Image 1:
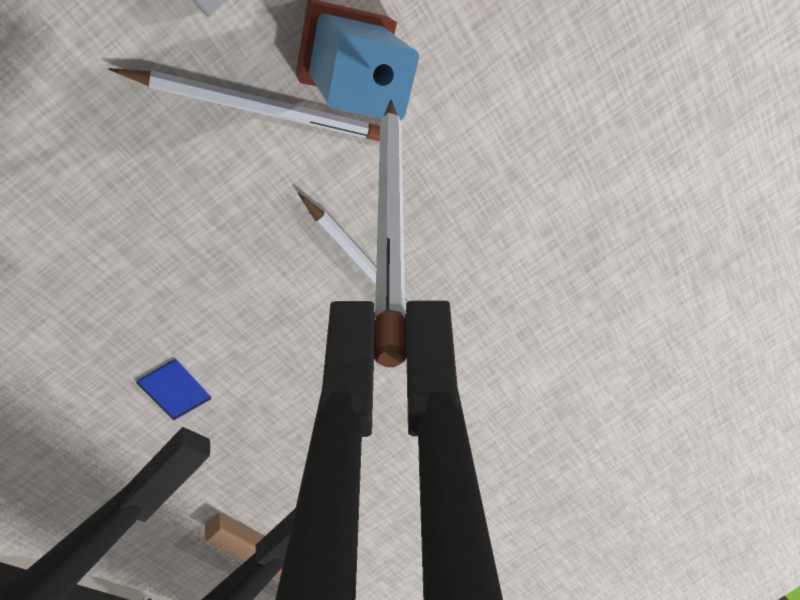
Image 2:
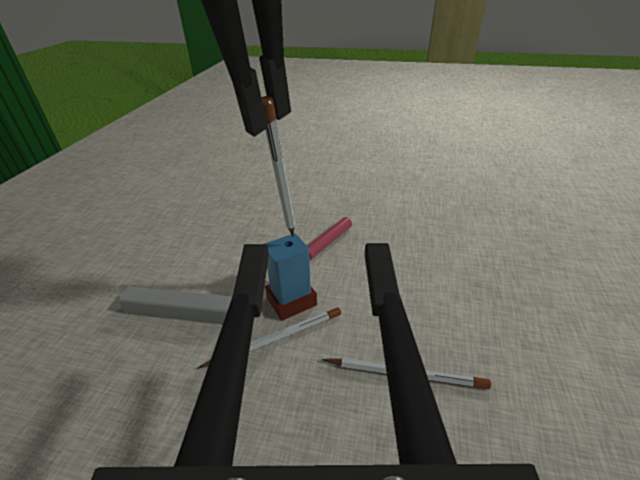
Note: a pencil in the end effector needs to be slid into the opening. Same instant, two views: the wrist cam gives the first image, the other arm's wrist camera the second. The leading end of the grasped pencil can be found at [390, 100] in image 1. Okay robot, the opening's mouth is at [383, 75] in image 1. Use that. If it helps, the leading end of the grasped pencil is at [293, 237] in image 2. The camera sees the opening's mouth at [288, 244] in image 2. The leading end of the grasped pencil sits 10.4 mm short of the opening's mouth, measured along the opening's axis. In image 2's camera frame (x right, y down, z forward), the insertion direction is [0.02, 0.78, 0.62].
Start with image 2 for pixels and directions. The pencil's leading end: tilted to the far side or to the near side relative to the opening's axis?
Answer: Far side
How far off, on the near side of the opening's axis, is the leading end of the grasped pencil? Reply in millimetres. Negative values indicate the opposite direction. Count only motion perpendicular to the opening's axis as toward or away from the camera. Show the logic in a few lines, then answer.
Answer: Image 2: leading end at [293, 237], opening at [288, 244]
Image 1: leading end at [390, 100], opening at [383, 75]
Let g be the gap along the axis, d the offset away from image 2's camera, and s the offset to the right in image 2
s ≈ 4.0 mm
In image 2 it looks 5.0 mm out along the axis: 0.78 g + 0.62 d - 0.01 s = 5.0
In image 1 it looks 4.4 mm across the axis (down is positive): -0.99 d - 0.14 s = 4.4
Solving: g = 10.4 mm, d = -5.0 mm
Answer: 5.0
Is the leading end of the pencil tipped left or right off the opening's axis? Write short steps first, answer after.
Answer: Leading end at [293, 237]
50 mm back along its center line: [284, 194]
If it were straight, that would be at [288, 180]
The difference has a component of 5.0 px left
At about 1.47 px/mm, that's 5.0 / 1.47 = 3.4 mm
Its rear end leans asin(3.4 / 50) = 4° that way, so its leading end points right
Answer: Right
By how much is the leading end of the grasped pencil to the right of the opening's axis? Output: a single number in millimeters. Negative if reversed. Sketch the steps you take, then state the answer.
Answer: Leading end at [293, 237], opening at [288, 244]
Gap along the axis ≈ 10.4 mm
Pushed straight in, it lands at [293, 247]
Its miss has a component of 5.0 px right
Scale that way ≈ 1.25 px/mm
Offset = 5.0 / 1.25 = 4.0 mm
Answer: 4.0
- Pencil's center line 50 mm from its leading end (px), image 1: [390, 177]
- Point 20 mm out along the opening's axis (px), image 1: [397, 88]
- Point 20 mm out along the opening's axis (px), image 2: [286, 223]
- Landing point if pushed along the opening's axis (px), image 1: [384, 93]
